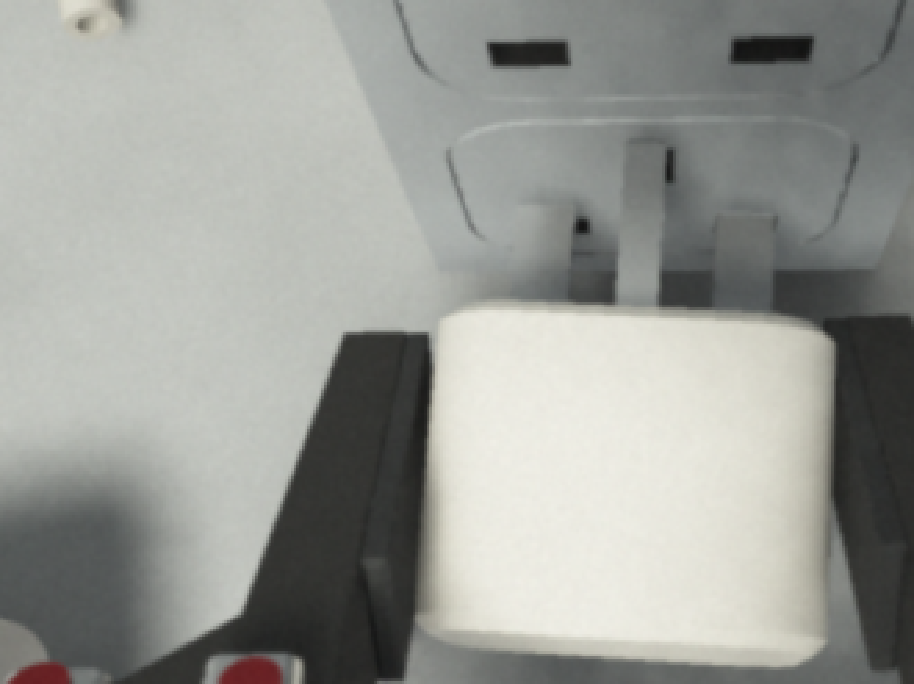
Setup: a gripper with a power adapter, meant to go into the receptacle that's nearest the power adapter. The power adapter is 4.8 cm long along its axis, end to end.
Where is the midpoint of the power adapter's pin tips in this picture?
[645, 181]
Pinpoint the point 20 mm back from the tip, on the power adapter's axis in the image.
[635, 365]
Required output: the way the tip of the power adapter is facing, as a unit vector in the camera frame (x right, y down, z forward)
[0.06, -0.97, 0.24]
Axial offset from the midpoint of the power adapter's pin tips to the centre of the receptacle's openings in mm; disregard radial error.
3 mm
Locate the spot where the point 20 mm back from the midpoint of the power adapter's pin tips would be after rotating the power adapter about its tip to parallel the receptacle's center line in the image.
[646, 364]
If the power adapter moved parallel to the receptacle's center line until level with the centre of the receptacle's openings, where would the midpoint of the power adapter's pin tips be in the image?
[645, 155]
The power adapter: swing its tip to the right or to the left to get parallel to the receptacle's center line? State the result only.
Left
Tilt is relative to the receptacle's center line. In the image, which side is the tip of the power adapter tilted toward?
Right
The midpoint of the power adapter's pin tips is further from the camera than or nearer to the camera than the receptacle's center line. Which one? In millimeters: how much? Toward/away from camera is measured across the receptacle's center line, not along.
10 mm nearer
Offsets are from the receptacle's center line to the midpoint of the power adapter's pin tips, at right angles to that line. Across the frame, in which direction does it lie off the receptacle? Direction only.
left
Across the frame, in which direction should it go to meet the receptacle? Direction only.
right
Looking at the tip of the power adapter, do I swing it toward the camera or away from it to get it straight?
Away
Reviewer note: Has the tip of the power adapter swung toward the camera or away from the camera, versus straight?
The tip has swung 2.0° toward the camera.
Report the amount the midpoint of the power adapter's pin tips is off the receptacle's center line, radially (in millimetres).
10
